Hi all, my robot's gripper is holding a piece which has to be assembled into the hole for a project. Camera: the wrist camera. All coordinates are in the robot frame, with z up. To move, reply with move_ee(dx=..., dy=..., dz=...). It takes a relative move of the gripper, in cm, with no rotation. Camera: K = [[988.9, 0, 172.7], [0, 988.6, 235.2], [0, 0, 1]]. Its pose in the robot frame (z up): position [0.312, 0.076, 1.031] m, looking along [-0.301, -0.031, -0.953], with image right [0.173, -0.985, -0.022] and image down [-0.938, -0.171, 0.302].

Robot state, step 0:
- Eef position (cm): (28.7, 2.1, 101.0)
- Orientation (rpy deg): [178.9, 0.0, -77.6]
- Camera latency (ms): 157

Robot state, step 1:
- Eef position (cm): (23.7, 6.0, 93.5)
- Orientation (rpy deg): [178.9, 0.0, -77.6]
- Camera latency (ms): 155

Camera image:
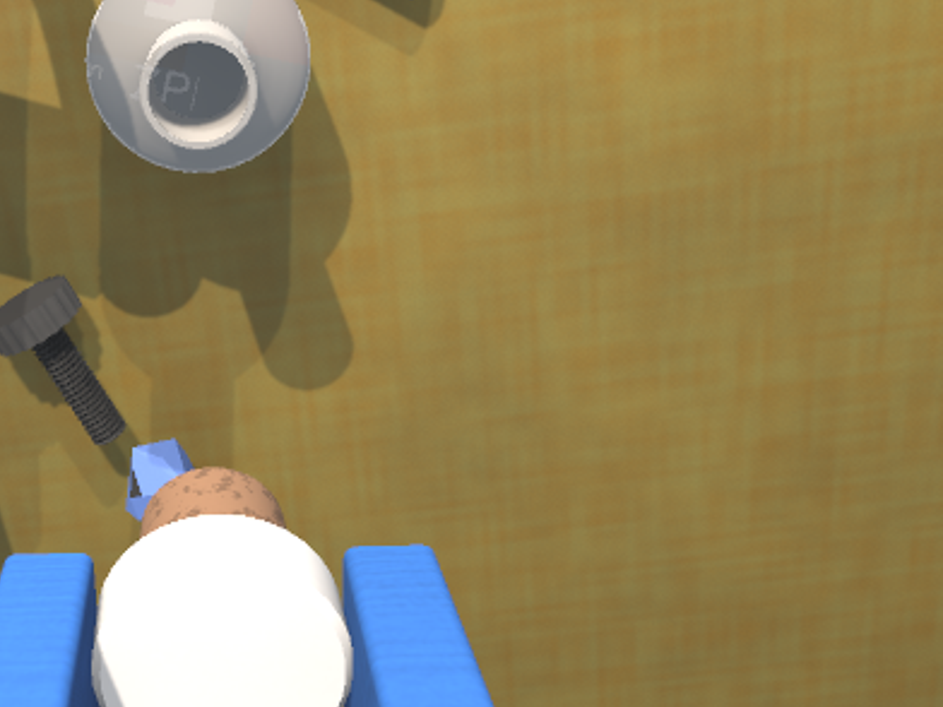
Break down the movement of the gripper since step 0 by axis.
(-5.0, 3.9, -7.5)
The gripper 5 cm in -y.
move_ee(dx=0.0, dy=-5.0, dz=0.0)
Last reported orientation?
[178.9, 0.0, -77.6]
